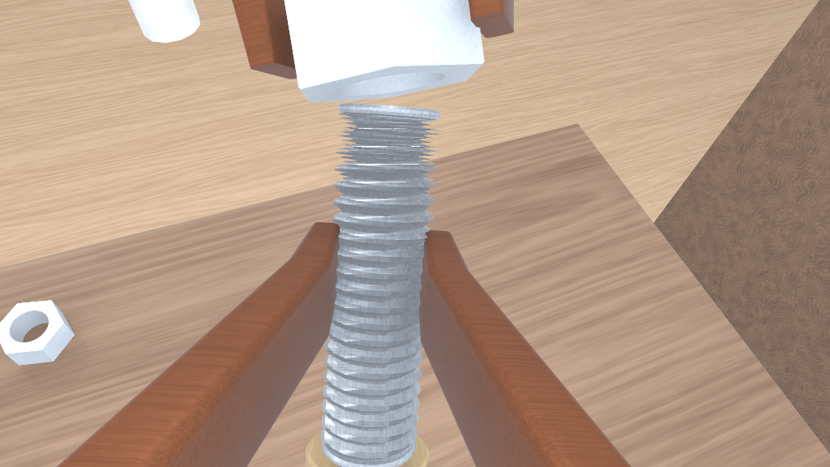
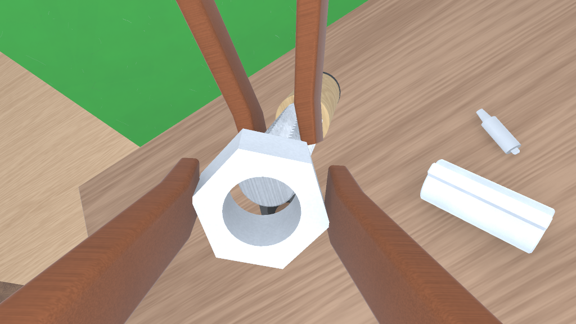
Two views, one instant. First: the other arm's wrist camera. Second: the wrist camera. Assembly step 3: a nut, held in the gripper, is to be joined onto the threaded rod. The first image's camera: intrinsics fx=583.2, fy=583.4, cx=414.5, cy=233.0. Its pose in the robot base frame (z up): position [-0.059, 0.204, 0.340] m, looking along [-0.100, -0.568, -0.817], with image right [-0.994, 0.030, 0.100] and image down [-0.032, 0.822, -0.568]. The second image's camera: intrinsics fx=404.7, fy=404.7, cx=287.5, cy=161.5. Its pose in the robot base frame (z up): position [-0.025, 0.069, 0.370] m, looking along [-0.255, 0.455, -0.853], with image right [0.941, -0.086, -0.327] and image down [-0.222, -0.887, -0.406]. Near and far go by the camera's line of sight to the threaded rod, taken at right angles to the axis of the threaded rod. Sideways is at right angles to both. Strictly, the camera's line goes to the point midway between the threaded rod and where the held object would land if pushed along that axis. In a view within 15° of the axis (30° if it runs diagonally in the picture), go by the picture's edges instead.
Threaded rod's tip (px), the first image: (389, 107)
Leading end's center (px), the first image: (390, 84)
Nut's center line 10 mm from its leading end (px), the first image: (382, 30)
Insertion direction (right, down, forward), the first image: [-0.07, 0.98, 0.17]
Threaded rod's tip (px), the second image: (266, 179)
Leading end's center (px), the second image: (263, 184)
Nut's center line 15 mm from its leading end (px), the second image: (262, 209)
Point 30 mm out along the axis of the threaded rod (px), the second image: (236, 228)
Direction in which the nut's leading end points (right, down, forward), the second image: [-0.04, -0.37, 0.93]
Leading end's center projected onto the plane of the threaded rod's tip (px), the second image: (266, 179)
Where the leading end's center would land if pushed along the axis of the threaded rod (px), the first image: (389, 107)

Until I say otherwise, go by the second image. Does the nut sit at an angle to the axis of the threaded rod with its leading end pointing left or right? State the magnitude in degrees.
Left, 12°

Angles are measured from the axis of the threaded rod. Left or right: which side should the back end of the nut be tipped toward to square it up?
Left

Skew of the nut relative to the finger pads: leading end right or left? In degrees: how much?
0°

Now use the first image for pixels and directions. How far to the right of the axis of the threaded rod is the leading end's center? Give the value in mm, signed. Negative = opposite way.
0
